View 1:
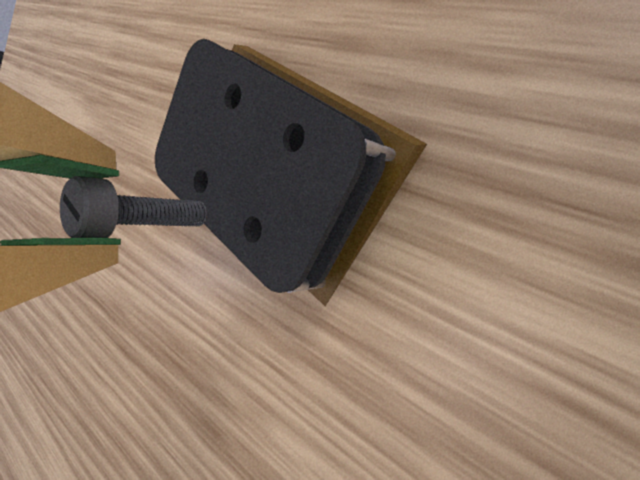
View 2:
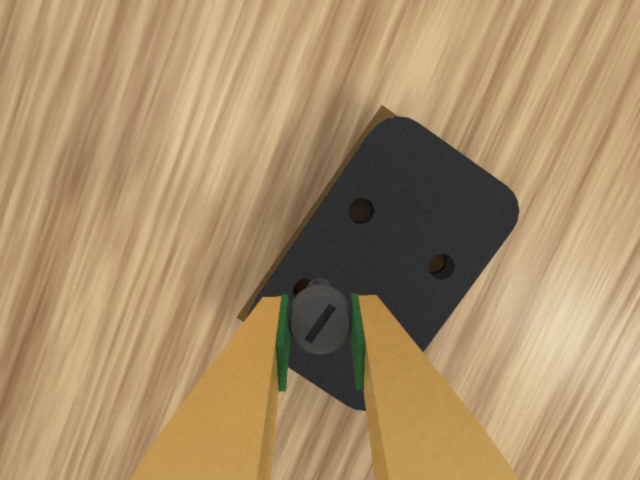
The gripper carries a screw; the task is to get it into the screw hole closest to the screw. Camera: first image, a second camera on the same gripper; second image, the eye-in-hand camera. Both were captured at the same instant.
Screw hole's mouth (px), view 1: [252, 229]
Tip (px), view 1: [199, 213]
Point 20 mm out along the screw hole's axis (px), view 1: [213, 228]
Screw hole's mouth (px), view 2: [305, 291]
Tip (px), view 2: [319, 290]
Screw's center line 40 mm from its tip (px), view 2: [320, 318]
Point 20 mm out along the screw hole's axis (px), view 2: [304, 302]
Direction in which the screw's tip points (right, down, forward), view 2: [0.00, -0.12, 0.99]
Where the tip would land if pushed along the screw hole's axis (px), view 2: [319, 278]
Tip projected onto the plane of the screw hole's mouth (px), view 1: [243, 216]

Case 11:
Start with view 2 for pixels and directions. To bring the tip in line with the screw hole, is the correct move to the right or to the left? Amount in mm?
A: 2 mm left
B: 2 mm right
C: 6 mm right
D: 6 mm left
D

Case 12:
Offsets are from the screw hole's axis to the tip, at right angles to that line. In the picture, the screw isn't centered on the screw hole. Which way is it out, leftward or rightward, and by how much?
Rightward, 6 mm

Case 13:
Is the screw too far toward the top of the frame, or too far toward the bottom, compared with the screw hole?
Too far toward the top
